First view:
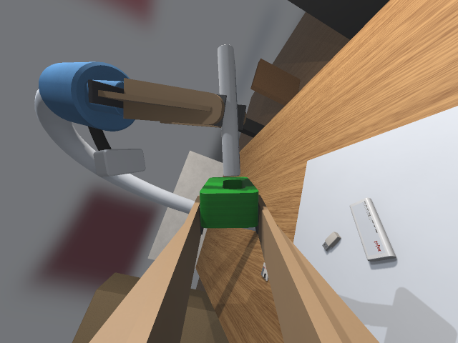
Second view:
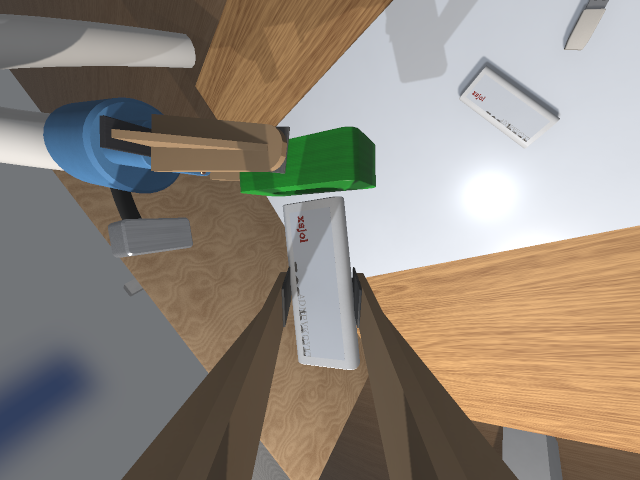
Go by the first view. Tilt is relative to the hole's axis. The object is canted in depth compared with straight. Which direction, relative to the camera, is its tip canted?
Toward the camera
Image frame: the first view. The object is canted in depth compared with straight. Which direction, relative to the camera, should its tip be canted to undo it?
Away from the camera
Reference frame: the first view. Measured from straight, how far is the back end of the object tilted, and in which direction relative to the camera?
5.2°, away from the camera
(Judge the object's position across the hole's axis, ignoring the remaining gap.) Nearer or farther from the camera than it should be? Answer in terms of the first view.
farther
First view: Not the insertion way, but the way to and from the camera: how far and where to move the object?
4.7 mm closer to the camera
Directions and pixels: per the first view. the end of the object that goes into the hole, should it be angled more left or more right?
left
